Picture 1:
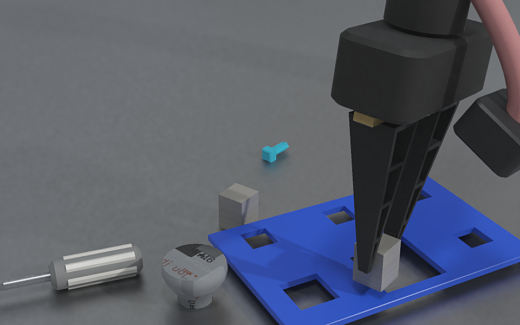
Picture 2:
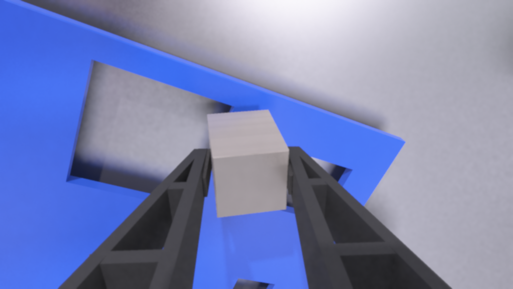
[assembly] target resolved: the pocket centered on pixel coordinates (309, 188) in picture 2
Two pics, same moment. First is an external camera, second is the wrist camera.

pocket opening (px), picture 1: (309, 291)
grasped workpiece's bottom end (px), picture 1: (375, 278)
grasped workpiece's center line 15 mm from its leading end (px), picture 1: (376, 259)
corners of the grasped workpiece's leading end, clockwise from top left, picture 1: (352, 280), (370, 264), (398, 276), (380, 292)
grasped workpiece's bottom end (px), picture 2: (238, 138)
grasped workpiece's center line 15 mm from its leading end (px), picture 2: (245, 160)
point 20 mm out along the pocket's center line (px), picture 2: (324, 218)
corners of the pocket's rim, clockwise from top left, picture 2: (293, 151), (352, 169), (322, 220), (265, 206)
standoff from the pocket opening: 7.3 mm
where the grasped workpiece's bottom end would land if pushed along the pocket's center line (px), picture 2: (236, 130)
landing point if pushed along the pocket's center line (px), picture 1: (374, 287)

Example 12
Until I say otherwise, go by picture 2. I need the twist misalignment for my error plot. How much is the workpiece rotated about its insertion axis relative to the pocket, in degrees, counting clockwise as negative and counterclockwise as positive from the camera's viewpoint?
23°

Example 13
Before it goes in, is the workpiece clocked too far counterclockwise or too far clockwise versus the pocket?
counterclockwise

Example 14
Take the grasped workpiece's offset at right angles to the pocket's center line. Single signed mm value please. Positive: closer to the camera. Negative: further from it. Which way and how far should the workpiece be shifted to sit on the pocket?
-38.9

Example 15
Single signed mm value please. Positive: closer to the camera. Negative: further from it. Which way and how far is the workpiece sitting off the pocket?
38.9

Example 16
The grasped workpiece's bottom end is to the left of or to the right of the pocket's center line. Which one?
left
